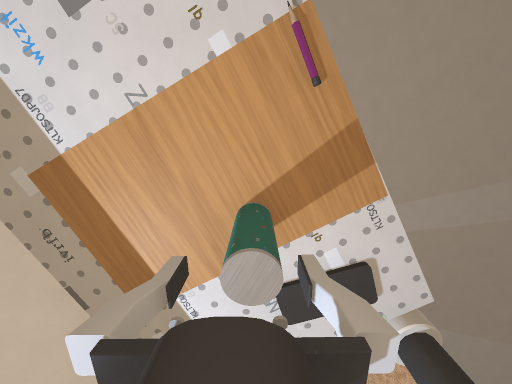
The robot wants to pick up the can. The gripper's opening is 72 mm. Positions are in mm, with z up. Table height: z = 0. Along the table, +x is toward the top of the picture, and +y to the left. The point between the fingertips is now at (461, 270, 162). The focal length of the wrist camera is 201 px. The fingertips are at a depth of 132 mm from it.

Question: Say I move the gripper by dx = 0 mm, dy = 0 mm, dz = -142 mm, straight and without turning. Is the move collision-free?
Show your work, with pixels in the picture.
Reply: Path of the gripper's tip: (242, 264) to (249, 201)
Height above the table: 162 mm to 20 mm
After 87 mm, the body of the gripper hits the can at (260, 252).
Answer: No

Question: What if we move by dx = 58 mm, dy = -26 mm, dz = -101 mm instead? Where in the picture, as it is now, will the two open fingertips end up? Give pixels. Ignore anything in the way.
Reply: (239, 161) and (306, 160)

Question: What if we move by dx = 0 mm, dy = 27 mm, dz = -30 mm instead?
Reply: (167, 242) and (256, 241)

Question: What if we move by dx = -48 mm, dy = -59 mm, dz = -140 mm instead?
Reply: (266, 235) and (318, 235)

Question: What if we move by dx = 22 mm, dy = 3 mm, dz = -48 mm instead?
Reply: (201, 209) and (284, 208)
